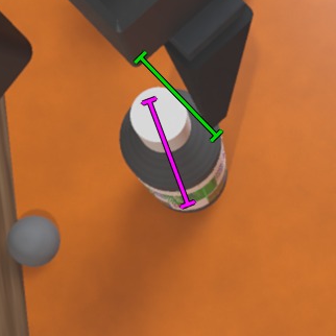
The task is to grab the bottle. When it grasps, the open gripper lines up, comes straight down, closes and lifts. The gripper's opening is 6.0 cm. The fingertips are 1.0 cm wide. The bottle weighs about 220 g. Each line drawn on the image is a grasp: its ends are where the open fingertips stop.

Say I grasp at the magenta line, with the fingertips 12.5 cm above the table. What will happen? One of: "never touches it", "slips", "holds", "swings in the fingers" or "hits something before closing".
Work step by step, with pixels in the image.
Open fingertips: (149, 100) and (187, 204)
Way in: clear.
The fingers overlap it by 2.4 cm from their tips.
Width at the pads: 3.2 cm
Once gripped, the pads press on it about 20° from head-on.
Weight: about 220 g
Center of mass: (178, 154), 0.3 cm horizontally from the middle of where it's gripped
The pads can hold that.
Answer: holds
